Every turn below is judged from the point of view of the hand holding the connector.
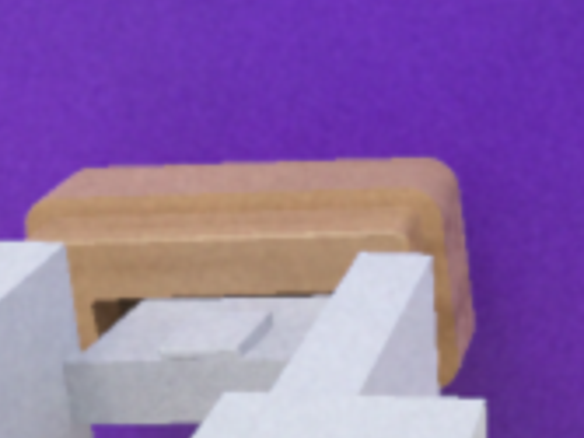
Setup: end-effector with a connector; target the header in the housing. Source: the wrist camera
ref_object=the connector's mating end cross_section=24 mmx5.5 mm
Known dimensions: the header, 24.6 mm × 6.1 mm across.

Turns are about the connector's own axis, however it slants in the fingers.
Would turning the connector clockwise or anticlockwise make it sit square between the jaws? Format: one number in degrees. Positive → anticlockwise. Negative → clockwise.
-5
